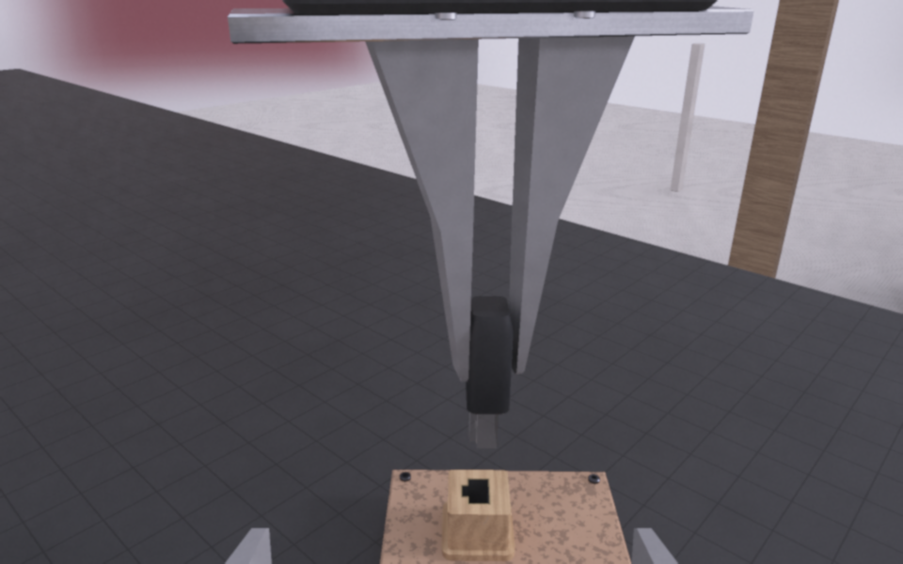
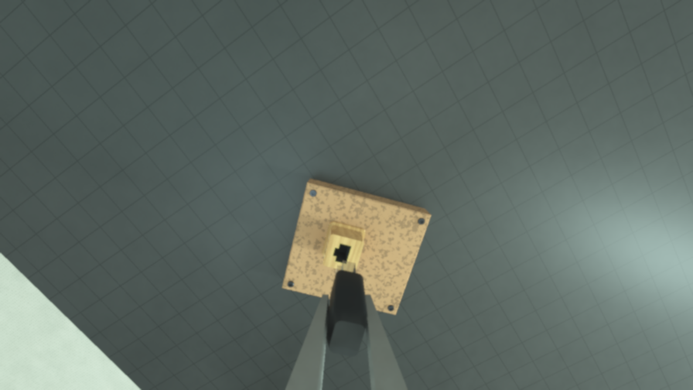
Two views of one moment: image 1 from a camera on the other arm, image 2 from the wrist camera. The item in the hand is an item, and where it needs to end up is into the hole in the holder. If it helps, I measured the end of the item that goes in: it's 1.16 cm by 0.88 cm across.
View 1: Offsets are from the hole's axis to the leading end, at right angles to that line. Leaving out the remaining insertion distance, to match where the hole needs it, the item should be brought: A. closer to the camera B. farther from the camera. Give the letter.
A
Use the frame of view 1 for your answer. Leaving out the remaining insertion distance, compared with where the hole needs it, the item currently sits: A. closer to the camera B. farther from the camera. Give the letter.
B
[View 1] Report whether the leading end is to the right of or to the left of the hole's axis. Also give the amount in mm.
right, 1.8 mm
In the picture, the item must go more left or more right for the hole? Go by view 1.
More left
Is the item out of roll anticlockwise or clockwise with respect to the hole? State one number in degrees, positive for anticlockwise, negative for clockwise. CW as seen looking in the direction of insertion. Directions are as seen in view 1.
1
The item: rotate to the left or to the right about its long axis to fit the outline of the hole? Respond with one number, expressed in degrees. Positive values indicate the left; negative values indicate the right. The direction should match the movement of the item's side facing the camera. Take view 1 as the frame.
1
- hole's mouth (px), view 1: [478, 491]
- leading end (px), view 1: [485, 437]
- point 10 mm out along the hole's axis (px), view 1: [479, 468]
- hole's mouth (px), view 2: [343, 253]
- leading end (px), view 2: [346, 271]
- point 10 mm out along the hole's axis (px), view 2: [342, 261]
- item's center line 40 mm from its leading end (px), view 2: [346, 322]
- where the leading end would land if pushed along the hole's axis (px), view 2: [346, 253]
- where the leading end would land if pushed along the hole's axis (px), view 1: [484, 489]
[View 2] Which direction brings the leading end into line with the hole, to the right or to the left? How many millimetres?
left, 2.1 mm
